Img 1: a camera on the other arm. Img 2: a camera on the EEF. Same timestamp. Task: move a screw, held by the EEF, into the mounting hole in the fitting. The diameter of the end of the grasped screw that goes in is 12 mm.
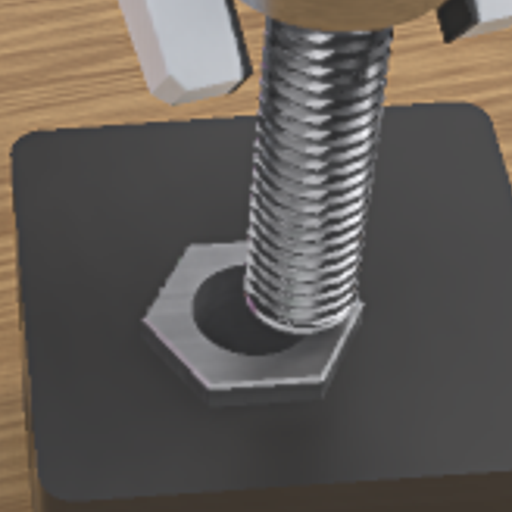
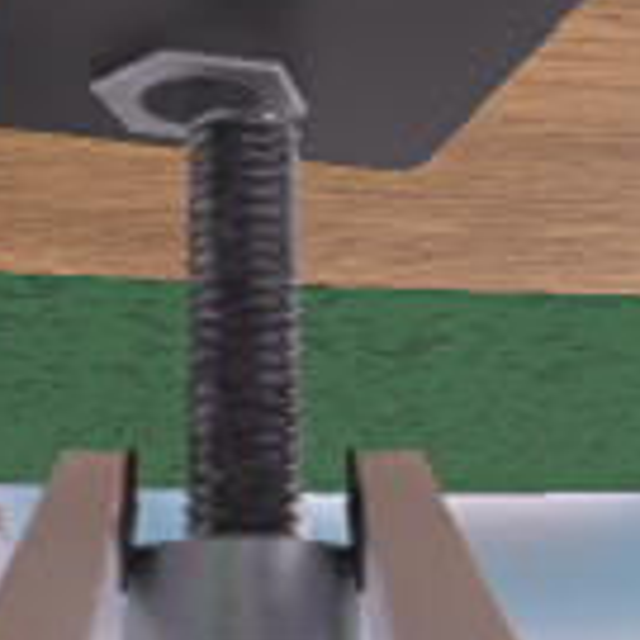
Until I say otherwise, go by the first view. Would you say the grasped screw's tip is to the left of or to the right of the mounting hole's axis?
right
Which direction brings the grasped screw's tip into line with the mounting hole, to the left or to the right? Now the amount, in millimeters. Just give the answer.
4.7 mm left
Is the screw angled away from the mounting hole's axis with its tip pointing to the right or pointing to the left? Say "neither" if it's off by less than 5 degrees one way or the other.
neither
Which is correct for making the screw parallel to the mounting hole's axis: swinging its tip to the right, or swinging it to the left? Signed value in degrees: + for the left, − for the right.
-1
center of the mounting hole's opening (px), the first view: (253, 309)
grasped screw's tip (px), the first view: (299, 295)
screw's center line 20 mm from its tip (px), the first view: (315, 154)
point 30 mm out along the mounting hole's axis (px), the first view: (268, 98)
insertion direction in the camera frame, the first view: [0.04, 0.65, 0.76]
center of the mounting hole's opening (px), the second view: (200, 102)
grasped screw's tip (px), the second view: (241, 128)
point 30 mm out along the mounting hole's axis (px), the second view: (191, 381)
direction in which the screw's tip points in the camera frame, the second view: [0.00, -0.92, 0.40]
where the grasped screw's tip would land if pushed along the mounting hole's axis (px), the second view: (242, 109)
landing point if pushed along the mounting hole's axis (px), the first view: (298, 309)
